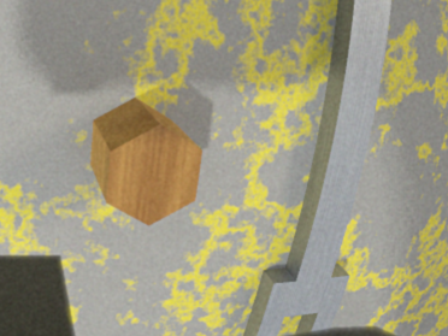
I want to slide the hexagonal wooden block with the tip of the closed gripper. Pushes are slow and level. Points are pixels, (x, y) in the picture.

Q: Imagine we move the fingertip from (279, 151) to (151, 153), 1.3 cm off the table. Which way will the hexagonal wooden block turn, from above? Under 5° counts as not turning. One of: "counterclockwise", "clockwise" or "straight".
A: straight
